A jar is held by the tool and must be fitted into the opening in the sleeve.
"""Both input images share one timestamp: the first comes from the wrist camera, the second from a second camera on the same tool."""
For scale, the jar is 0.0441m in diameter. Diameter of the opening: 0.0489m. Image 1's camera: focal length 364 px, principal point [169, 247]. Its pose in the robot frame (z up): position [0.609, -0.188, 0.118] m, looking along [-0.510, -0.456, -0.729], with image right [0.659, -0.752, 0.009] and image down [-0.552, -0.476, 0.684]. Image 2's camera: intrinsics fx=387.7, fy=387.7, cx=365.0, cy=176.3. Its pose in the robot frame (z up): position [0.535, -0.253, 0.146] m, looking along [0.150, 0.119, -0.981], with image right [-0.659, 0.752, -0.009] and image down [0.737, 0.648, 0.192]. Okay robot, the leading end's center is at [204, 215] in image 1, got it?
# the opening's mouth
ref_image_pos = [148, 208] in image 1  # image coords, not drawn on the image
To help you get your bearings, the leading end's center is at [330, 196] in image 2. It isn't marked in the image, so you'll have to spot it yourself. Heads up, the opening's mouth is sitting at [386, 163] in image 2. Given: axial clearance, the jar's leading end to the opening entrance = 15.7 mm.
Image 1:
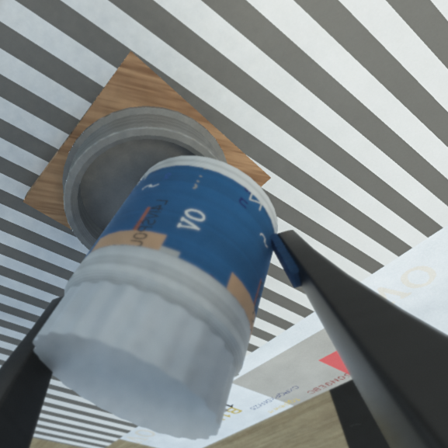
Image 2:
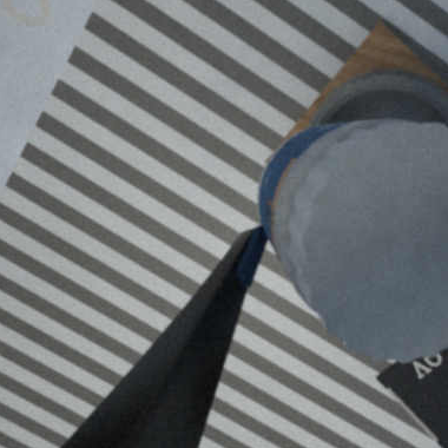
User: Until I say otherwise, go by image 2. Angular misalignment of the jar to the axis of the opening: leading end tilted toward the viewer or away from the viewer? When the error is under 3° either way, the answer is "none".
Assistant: away

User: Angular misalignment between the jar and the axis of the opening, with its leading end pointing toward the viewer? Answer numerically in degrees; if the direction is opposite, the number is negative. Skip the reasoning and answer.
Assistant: -17

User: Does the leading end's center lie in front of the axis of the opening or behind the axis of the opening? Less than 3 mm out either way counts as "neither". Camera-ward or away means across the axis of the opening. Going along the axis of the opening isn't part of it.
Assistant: behind

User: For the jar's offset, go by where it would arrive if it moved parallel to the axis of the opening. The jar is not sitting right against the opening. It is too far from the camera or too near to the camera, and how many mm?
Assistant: Too far from the camera, by 11.8 mm.

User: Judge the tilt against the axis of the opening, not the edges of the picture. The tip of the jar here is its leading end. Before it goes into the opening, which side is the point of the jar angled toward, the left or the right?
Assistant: It's angled toward the left.

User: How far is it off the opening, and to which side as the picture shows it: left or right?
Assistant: 14.1 mm to the left
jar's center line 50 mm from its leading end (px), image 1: [136, 361]
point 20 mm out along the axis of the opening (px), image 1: [150, 244]
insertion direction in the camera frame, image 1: [-0.07, -0.63, 0.77]
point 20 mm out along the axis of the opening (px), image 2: [385, 179]
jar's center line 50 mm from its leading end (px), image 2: [404, 235]
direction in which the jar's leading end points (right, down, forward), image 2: [-0.36, -0.10, 0.93]
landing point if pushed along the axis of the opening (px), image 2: [337, 182]
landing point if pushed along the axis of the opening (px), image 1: [198, 189]

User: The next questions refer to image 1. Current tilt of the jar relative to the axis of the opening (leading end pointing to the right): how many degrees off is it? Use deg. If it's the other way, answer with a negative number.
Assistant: 26

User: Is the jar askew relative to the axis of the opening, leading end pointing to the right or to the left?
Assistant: right
